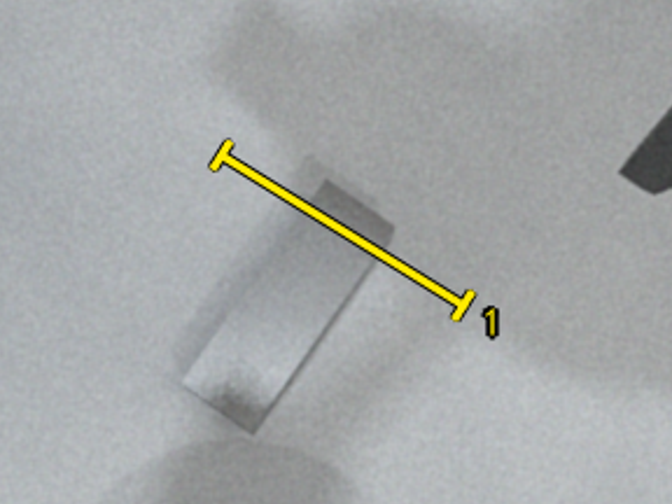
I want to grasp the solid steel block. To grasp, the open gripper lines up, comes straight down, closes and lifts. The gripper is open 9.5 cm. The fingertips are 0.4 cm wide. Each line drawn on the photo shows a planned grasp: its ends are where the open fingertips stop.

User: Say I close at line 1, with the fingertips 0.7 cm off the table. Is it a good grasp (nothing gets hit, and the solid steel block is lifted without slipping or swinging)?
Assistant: Yes
